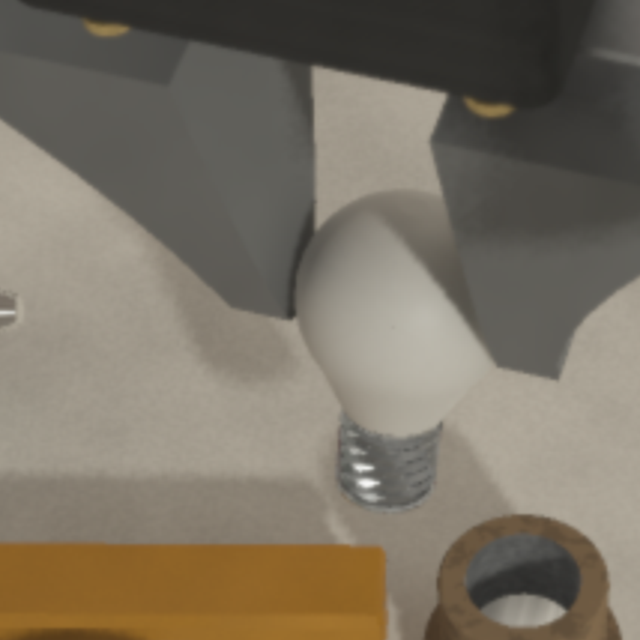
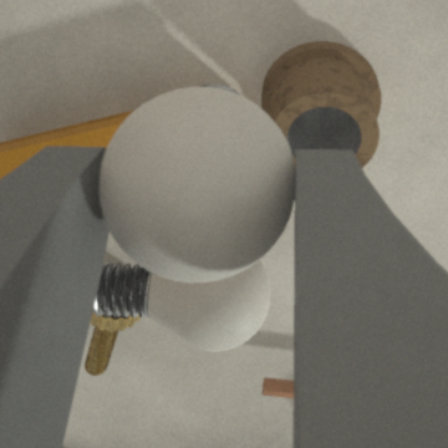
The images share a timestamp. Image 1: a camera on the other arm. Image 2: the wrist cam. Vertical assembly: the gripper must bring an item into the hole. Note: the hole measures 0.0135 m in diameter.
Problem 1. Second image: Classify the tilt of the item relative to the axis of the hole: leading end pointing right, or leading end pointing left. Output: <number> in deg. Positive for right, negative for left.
-3
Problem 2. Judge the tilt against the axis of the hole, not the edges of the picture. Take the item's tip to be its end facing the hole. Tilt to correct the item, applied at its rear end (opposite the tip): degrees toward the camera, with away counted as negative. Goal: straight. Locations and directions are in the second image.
-13°
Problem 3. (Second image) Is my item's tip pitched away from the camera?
Yes.
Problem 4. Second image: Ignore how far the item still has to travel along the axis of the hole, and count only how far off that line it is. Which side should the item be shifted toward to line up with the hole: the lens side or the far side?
the far side
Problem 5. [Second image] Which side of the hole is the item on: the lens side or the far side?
the lens side
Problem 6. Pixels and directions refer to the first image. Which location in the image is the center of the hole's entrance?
(523, 579)
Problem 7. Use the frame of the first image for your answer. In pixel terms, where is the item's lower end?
(384, 483)
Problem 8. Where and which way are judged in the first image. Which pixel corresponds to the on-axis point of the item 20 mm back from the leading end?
(399, 346)
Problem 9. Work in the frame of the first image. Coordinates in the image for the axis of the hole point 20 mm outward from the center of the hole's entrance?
(524, 470)
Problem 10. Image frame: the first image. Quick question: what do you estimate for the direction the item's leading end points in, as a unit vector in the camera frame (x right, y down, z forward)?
[-0.16, 0.73, 0.66]
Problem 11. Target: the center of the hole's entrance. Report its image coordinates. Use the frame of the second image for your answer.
(324, 139)
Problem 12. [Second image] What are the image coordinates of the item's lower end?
(214, 116)
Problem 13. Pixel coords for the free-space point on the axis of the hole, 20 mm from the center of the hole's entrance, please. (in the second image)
(330, 212)
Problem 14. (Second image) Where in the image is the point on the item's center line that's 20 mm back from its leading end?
(204, 162)
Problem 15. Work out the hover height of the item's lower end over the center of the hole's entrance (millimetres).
3
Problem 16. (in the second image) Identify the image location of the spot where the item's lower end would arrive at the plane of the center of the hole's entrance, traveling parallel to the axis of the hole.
(217, 106)
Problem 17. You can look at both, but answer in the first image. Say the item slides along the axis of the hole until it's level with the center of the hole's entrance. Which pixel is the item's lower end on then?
(385, 501)
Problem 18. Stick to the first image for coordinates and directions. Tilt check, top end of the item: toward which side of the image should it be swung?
Left
